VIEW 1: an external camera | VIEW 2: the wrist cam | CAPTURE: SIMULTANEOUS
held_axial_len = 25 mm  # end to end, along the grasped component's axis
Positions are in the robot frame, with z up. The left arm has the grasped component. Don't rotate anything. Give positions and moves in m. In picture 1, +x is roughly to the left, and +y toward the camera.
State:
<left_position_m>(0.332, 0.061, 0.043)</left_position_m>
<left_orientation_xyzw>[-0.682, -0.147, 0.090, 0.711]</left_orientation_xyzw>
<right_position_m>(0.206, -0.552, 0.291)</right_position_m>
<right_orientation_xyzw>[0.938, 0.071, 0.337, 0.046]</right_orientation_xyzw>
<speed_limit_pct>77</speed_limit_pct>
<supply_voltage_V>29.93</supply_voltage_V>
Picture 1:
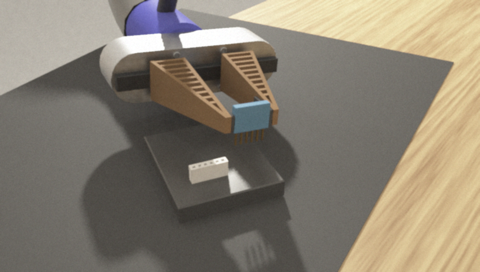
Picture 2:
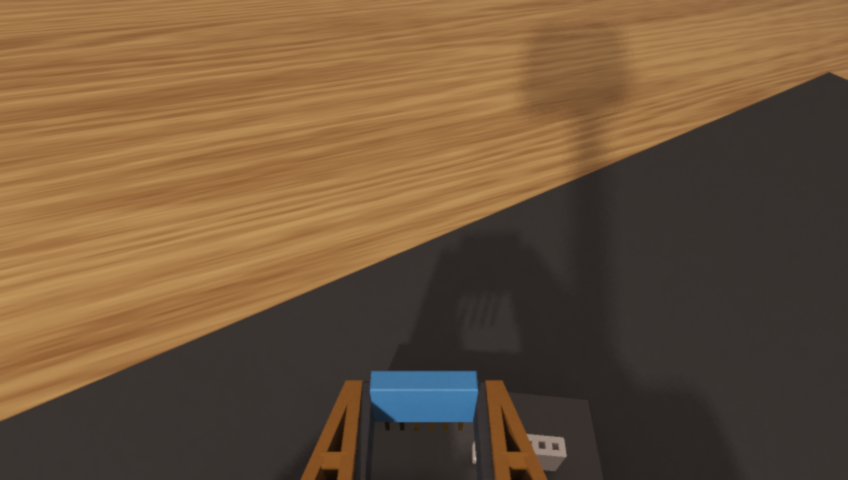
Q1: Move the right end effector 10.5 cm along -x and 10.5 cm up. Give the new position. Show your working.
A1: Now at (0.206, -0.552, 0.291)
Move by (-0.105, 0.000, 0.105)
x: 0.206 - 0.105 = 0.101
y: -0.552 + 0.000 = -0.552
z: 0.291 + 0.105 = 0.396
So: (0.101, -0.552, 0.396)
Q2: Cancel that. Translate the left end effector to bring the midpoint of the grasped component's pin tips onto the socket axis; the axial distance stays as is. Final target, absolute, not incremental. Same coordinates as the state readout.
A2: (0.356, 0.070, 0.043)
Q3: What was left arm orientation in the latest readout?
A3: [-0.682, -0.147, 0.090, 0.711]
